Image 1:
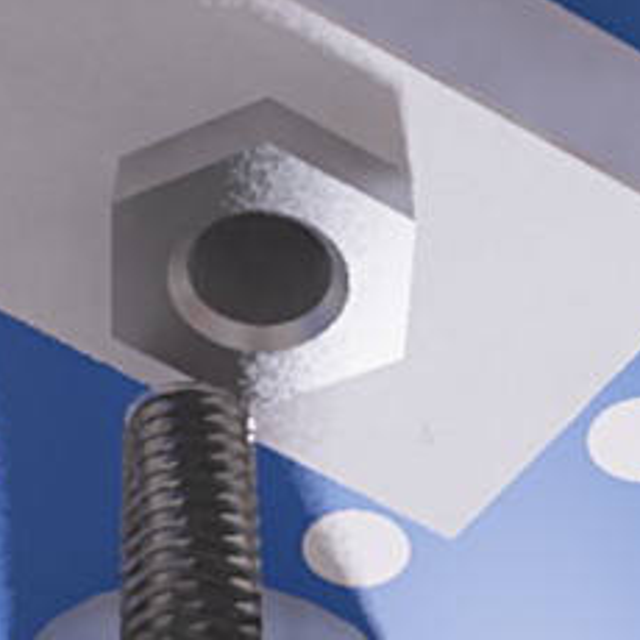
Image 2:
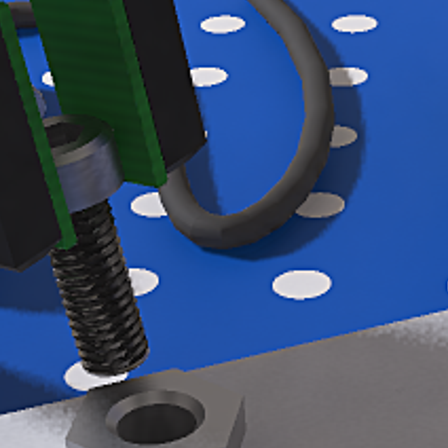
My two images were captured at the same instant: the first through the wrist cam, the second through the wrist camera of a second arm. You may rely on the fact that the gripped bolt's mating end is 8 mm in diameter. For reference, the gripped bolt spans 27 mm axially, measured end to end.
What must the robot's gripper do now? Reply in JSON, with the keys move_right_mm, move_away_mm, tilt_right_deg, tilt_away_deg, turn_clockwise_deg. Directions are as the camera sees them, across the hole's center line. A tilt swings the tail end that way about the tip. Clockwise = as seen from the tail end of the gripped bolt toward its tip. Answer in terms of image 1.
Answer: {"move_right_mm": 3.6, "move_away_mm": -9.3, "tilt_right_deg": -5, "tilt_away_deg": -7, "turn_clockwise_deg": 0}
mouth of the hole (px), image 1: (259, 282)
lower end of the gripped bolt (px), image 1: (188, 420)
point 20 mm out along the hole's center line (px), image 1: (245, 553)
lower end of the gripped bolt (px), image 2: (116, 359)
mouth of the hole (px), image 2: (155, 417)
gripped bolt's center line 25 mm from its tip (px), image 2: (57, 155)
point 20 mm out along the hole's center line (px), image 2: (137, 252)
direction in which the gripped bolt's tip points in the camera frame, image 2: [0.18, 0.81, 0.56]
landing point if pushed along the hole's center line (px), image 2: (118, 375)
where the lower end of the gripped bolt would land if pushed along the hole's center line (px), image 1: (190, 395)
